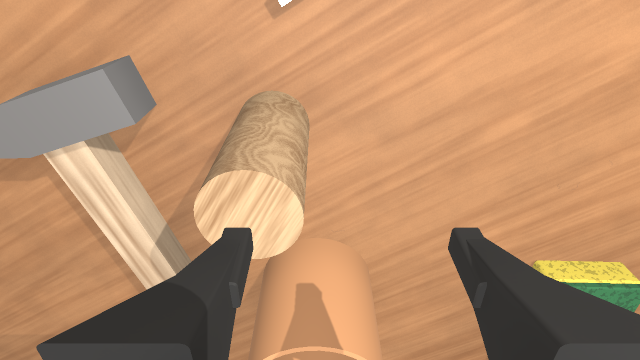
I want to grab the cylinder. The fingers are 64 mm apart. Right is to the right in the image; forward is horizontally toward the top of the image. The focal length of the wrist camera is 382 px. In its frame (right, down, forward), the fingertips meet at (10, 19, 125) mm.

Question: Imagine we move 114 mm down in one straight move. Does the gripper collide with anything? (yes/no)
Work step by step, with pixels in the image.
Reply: Path of the gripper's tip: (350, 238) to (337, 113)
Height above the table: 128 mm to 13 mm
After 30 mm, a finger hits the cylinder at (243, 198).
Answer: yes

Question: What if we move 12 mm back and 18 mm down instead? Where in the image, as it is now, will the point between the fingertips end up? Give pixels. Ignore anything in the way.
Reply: (346, 233)

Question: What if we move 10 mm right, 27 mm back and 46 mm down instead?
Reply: (364, 221)

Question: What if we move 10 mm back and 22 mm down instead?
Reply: (346, 222)

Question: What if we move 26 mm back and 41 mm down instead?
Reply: (342, 226)
